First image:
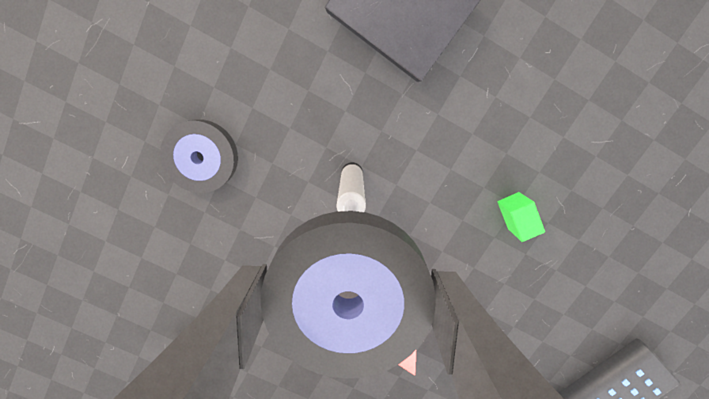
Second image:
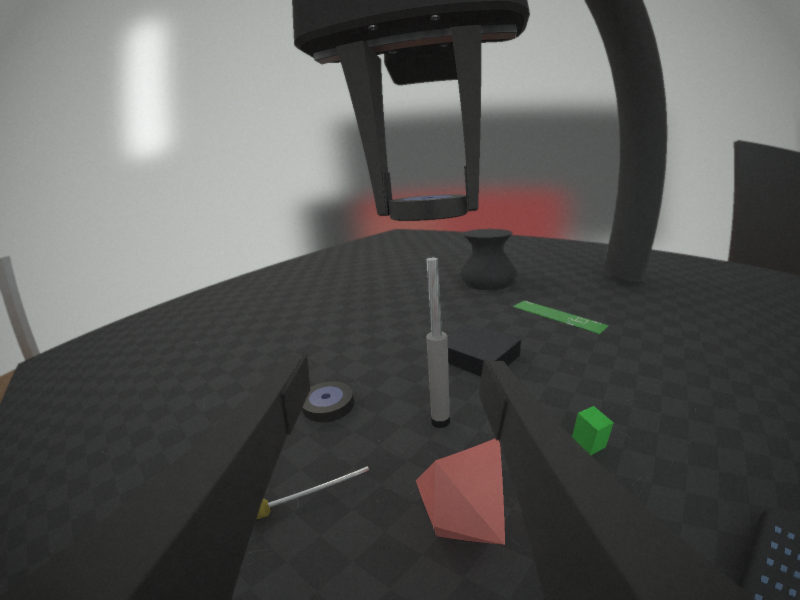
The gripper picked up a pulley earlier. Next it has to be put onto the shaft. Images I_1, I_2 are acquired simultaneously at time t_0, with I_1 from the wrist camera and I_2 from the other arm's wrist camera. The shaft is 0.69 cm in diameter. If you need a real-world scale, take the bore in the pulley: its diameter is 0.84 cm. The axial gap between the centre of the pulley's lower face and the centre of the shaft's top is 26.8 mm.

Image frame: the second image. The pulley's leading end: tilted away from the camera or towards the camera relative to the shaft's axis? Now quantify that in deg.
0.0°
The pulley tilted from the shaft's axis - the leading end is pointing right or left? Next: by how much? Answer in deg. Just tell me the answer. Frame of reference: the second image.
0.0°
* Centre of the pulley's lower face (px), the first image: (348, 285)
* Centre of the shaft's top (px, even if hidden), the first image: (349, 248)
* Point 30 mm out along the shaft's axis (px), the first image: (348, 291)
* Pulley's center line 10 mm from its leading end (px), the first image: (348, 304)
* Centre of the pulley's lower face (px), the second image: (428, 215)
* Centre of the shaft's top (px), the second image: (432, 259)
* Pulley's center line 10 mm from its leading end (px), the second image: (427, 198)
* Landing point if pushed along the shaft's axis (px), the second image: (432, 259)
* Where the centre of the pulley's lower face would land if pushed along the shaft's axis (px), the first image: (349, 248)
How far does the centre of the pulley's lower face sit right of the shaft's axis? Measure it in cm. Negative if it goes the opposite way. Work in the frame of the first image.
0.0
